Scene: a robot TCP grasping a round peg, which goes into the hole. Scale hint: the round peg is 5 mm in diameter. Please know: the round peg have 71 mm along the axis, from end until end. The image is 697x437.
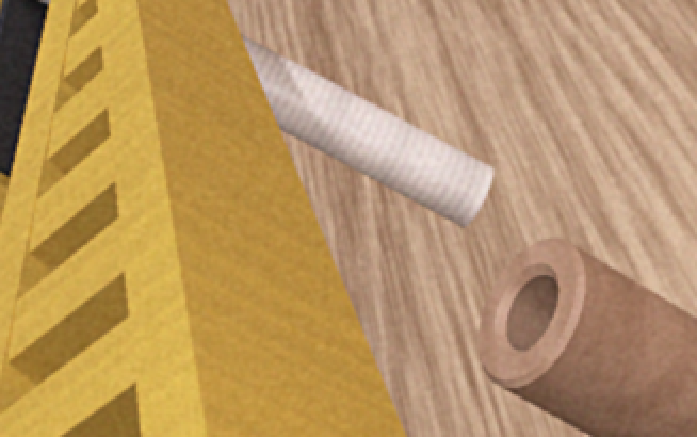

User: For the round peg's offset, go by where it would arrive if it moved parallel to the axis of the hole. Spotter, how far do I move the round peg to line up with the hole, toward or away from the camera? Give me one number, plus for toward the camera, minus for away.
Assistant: +8.1 mm
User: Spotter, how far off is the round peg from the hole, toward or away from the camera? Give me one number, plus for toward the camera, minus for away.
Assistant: -8.1 mm
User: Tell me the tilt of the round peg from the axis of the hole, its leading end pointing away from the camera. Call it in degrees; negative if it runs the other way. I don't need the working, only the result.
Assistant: -17
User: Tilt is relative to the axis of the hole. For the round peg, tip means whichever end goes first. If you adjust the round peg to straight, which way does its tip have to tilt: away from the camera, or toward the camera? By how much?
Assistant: Away from the camera, 17 degrees
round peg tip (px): (477,197)
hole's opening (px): (525,308)
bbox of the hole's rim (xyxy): [499, 271, 553, 346]
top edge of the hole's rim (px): (544,272)
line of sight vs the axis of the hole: 58°
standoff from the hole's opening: 2.8 mm
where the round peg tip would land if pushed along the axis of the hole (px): (506,214)
